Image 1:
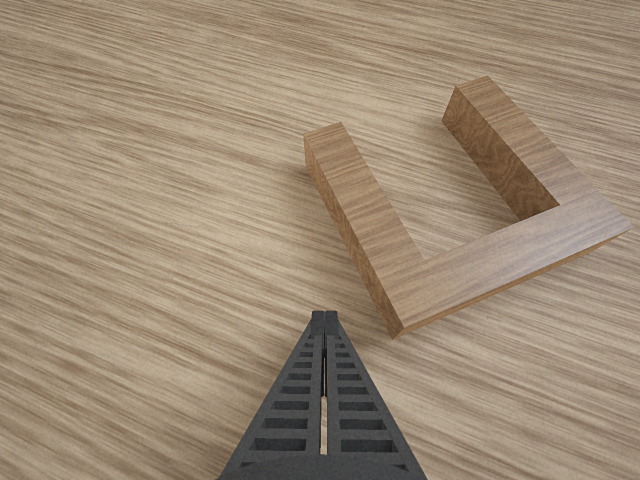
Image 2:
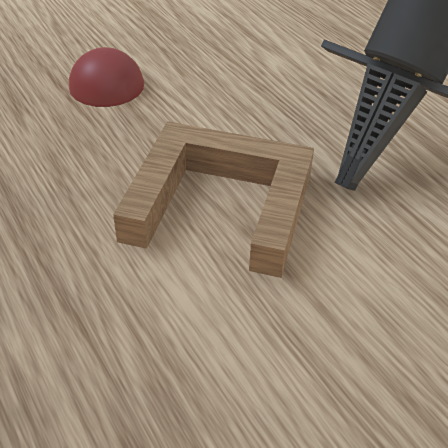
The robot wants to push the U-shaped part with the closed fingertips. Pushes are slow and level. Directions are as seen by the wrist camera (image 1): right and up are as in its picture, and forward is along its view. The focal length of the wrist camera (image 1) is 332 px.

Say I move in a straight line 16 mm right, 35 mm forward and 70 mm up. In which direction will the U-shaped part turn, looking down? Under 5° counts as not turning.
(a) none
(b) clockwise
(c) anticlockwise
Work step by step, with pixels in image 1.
The push goes from [324, 331] to [351, 191].
In image 1, it goes mostly up.
The center of mass is at [457, 208]. Projected to the push's height, it's at [452, 214].
The push's line passes left of the center of mass.
Pushing up, left of the center of mass, turns it clockwise.
Answer: b
